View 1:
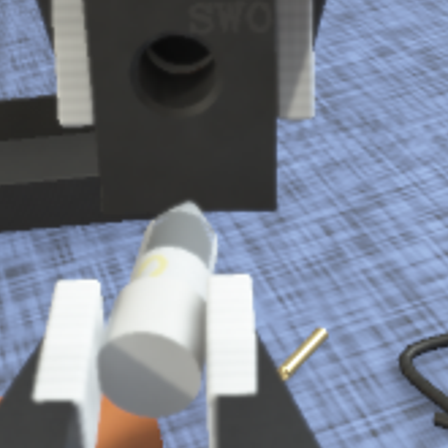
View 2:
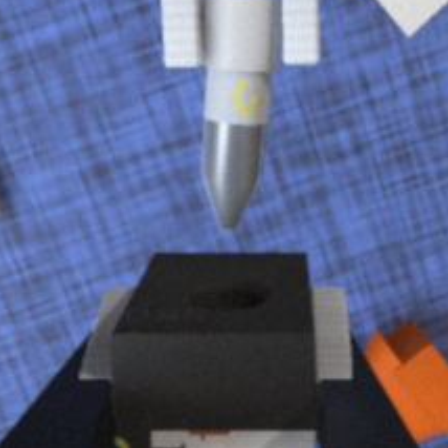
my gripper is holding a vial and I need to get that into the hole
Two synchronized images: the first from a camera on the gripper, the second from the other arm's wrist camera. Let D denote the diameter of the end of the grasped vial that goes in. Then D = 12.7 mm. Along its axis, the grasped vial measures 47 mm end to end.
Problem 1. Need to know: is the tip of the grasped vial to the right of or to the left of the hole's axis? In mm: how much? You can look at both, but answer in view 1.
4.4 mm right
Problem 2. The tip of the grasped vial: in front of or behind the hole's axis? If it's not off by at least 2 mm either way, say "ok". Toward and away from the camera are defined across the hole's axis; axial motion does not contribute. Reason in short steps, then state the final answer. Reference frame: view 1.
View 1: tip at (189, 210), hole at (176, 75)
View 2: tip at (227, 231), hole at (226, 294)
Let g be the gap along the axis, d the offset away from view 1's camera, and s the offset to the right in view 1
s ≈ 4.4 mm
In view 1 it looks 23.7 mm out along the axis: 0.4 g + 0.92 d - 0.03 s = 23.7
In view 2 it looks 12.9 mm out along the axis: 0.95 g + 0.31 d + 0.06 s = 12.9
Solving: g = 5.6 mm, d = 23.4 mm
Answer: Behind
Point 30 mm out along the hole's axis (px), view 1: (167, 154)
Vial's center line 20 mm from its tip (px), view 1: (173, 270)
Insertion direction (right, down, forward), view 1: [0.02, -0.47, 0.88]
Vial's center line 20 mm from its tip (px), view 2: (235, 135)
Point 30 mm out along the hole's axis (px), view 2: (224, 127)
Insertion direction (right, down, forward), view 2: [0.00, 0.97, 0.22]
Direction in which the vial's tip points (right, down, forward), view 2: [-0.09, 0.97, 0.23]
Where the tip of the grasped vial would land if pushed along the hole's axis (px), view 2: (228, 257)
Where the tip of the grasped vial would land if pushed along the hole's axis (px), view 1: (190, 195)
